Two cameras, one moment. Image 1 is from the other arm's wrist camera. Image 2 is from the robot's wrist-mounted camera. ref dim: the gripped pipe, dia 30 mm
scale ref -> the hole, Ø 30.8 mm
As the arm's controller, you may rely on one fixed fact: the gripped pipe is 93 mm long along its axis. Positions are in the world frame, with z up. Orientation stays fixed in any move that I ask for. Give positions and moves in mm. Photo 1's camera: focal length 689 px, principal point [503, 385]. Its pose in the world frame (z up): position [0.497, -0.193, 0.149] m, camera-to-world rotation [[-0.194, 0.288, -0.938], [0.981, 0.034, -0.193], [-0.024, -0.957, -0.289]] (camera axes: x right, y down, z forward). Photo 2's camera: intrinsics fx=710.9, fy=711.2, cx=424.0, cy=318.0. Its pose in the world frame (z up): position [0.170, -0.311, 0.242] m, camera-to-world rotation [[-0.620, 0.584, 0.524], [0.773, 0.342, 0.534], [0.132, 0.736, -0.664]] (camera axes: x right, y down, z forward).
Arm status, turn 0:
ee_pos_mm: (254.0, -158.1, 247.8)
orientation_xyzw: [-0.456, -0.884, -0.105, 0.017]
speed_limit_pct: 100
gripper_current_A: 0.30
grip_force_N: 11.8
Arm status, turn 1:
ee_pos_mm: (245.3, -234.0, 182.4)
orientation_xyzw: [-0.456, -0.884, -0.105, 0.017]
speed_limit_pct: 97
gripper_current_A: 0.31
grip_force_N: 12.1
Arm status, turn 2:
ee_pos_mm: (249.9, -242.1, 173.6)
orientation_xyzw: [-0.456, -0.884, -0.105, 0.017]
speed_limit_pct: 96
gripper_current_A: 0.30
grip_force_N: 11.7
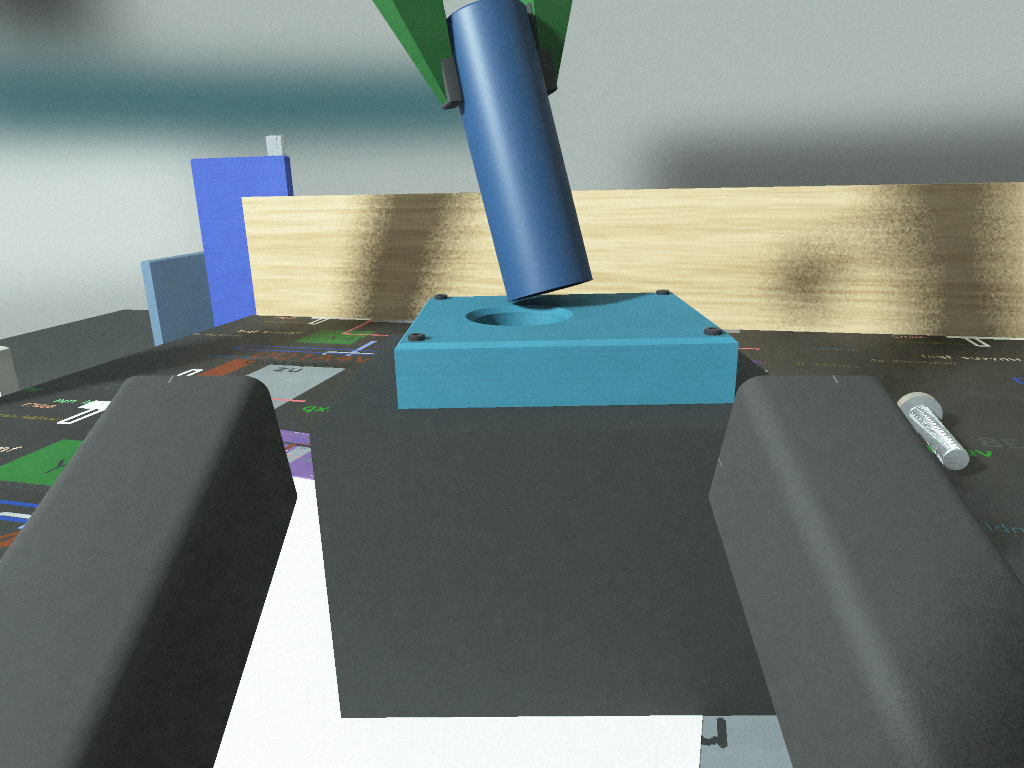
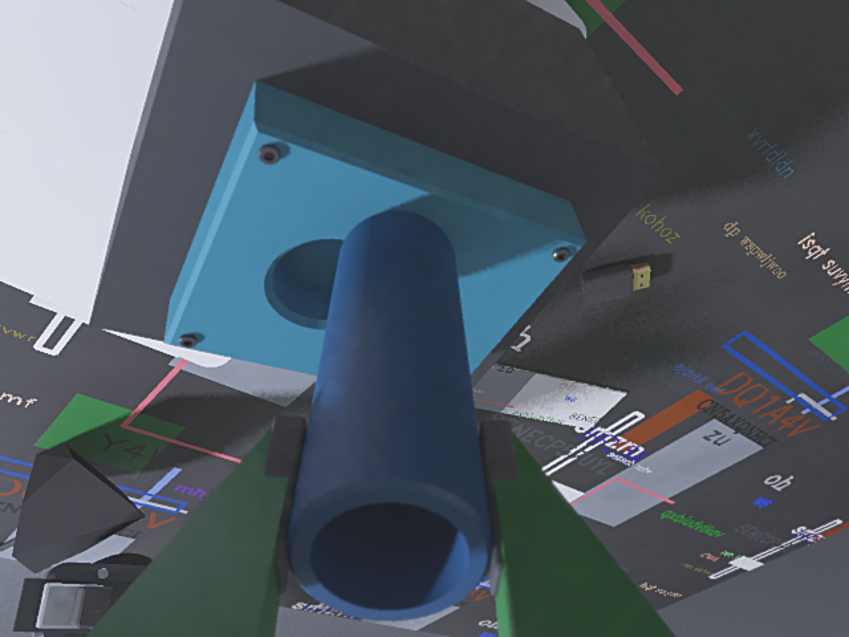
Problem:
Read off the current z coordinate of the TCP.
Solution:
173.6 mm
